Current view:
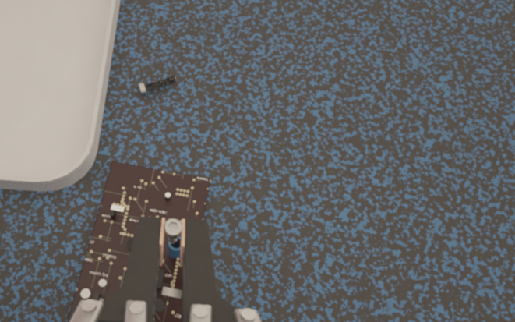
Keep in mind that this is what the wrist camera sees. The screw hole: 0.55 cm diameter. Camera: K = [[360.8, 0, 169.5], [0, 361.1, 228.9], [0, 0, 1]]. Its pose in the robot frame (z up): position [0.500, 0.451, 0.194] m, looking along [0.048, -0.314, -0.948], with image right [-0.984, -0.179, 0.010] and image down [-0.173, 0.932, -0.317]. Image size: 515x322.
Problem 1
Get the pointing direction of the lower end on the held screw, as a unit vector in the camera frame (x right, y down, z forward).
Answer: [-0.01, 0.22, 0.98]
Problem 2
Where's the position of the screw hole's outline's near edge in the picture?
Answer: (175, 248)
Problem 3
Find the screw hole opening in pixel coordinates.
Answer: (176, 243)
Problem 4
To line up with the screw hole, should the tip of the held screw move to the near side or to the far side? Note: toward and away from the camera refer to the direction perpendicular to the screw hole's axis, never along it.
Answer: far side
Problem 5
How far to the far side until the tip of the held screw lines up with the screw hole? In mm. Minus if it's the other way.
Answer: 1.5
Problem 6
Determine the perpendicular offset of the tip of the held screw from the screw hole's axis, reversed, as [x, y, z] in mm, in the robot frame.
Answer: [-1.9, -1.7, 0.0]
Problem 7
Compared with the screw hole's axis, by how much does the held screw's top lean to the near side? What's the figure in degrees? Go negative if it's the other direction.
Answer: 6
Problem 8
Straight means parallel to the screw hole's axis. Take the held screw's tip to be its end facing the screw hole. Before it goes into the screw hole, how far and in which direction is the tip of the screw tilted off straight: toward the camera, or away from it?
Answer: 6° away from the camera
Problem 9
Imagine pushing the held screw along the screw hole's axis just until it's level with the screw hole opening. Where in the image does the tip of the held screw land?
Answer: (171, 245)
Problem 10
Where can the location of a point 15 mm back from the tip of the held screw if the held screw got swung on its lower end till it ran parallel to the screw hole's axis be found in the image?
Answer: (172, 228)
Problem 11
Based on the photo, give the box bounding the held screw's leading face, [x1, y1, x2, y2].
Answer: [167, 233, 177, 243]
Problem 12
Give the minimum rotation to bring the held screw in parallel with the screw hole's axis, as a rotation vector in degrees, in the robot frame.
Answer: [6, 1, 0]
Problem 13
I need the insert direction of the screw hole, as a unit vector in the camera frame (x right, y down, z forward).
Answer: [-0.01, 0.32, 0.95]
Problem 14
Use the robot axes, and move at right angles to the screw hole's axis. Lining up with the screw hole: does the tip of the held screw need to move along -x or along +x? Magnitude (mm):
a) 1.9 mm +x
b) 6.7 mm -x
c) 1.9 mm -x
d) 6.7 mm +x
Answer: c
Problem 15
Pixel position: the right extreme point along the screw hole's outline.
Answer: (181, 243)
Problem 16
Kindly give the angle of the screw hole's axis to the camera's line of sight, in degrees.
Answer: 16
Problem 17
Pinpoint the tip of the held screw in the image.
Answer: (172, 238)
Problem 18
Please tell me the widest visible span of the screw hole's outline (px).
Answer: 11
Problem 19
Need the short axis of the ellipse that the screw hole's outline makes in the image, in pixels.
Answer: 10
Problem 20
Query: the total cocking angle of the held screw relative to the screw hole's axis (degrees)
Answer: 6
